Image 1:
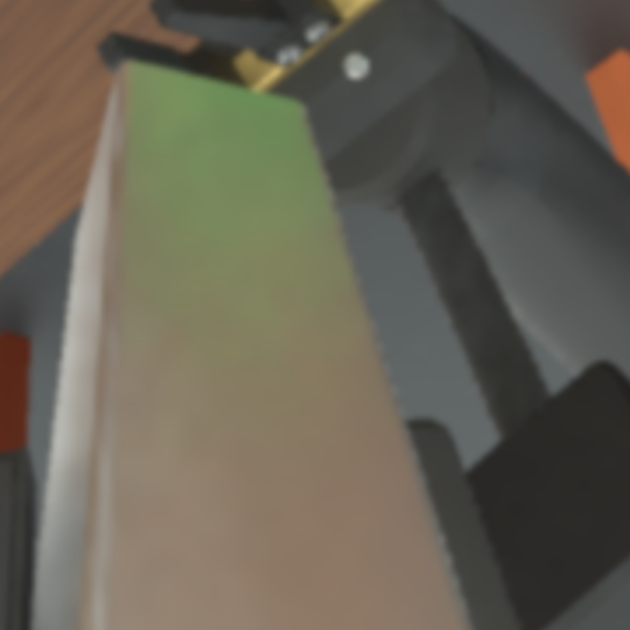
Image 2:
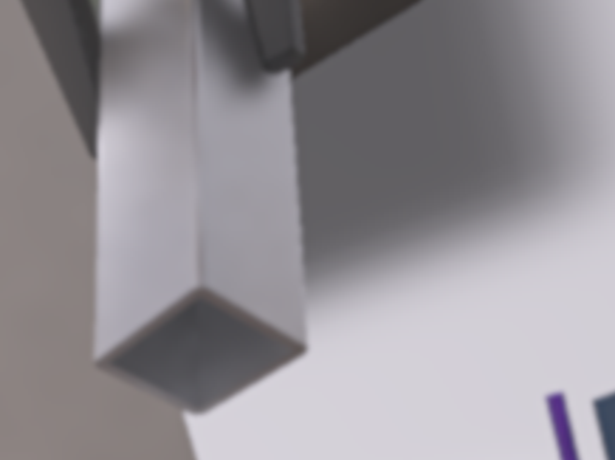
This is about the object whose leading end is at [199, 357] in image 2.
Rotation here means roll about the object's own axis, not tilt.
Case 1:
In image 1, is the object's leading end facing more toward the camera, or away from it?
Away
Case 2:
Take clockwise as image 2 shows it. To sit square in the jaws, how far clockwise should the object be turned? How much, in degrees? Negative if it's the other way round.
18
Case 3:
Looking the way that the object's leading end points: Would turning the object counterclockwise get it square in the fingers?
Yes
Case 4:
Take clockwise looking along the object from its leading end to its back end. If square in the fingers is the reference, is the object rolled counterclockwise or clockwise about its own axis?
Counterclockwise
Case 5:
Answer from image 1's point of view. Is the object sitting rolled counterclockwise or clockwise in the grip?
Clockwise
